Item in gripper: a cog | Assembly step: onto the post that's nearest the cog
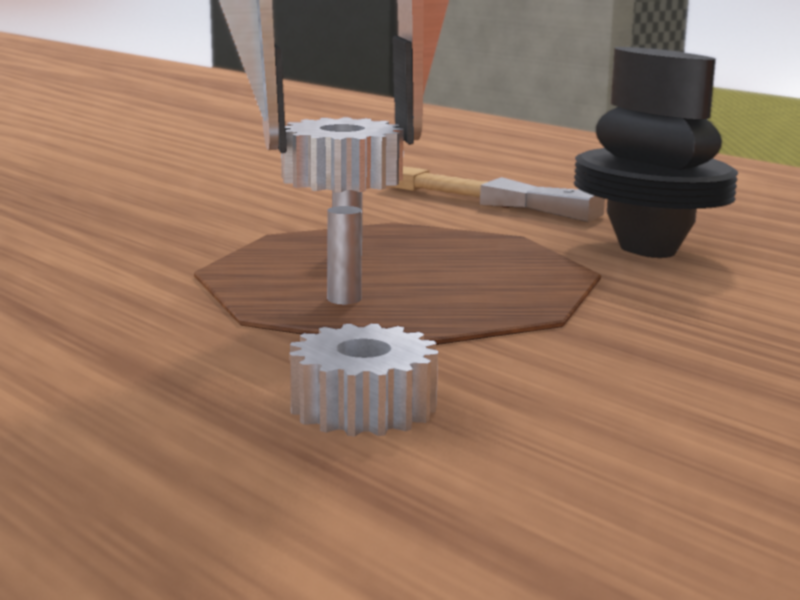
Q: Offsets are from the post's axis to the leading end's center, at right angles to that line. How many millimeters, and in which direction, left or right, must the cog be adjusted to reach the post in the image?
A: 0.6 mm, right
